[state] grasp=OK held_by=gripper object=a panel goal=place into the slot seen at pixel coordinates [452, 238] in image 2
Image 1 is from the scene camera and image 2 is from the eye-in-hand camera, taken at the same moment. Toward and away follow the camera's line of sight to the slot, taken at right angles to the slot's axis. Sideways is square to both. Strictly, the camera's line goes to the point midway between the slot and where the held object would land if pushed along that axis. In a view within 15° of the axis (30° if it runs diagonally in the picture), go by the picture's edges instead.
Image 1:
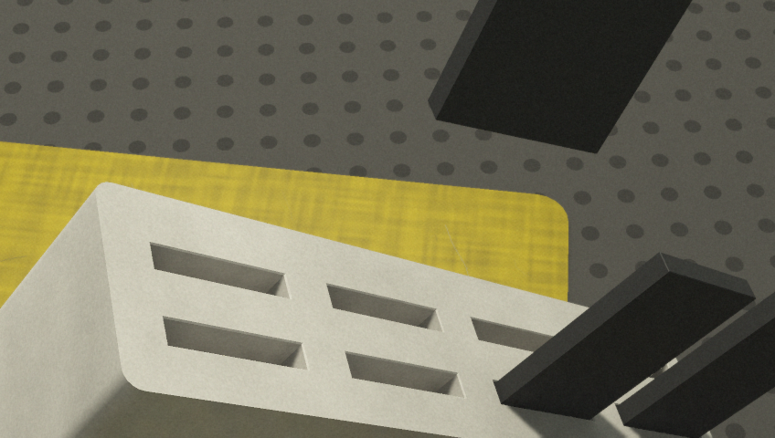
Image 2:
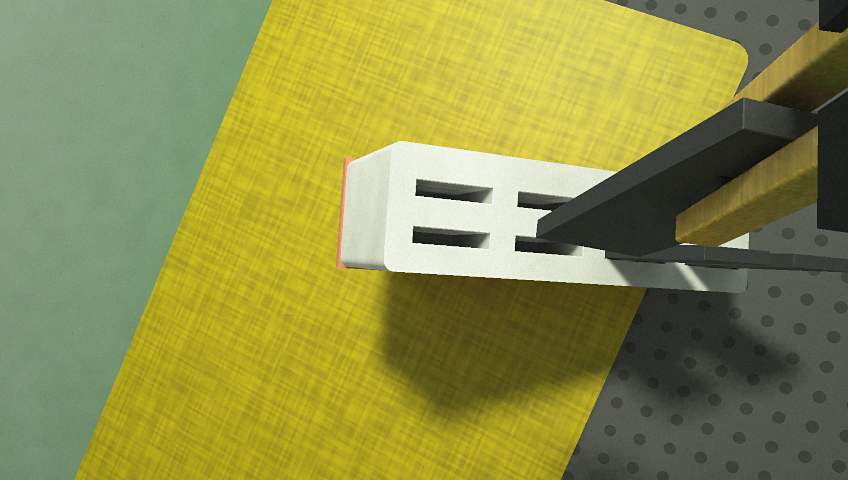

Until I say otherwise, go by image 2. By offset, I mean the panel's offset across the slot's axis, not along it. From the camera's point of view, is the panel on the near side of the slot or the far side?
The far side.

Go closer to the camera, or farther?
Closer.

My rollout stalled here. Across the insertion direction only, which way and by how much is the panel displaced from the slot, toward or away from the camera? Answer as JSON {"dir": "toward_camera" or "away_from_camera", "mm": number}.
{"dir": "away_from_camera", "mm": 10.3}

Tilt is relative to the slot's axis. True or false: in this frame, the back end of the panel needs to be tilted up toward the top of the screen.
False

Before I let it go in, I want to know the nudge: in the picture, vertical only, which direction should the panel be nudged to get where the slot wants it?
Up

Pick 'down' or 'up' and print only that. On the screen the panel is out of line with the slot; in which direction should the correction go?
up

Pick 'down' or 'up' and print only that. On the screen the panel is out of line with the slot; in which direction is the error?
down

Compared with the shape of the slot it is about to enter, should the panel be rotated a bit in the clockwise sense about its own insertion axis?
No

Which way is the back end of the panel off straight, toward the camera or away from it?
Toward the camera, by 11°.

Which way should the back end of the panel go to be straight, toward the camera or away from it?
Away from the camera, by 11°.
